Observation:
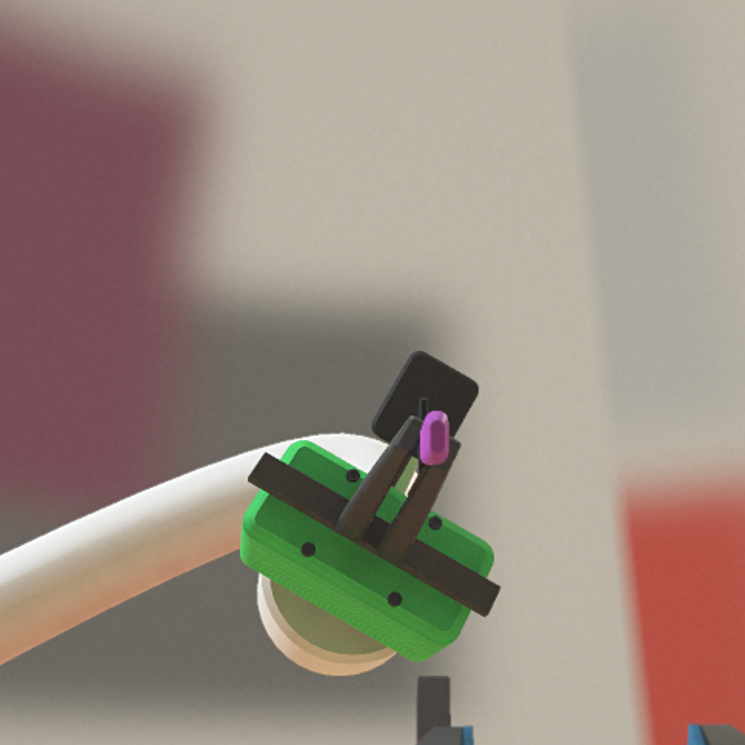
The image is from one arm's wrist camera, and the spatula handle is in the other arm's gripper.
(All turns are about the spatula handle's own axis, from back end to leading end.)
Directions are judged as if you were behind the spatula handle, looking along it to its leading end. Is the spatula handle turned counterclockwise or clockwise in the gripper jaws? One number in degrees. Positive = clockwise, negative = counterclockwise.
30

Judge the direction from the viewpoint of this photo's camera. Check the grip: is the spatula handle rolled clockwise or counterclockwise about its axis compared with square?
counterclockwise

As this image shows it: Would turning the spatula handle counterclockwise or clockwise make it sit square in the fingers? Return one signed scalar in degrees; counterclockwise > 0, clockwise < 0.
-30
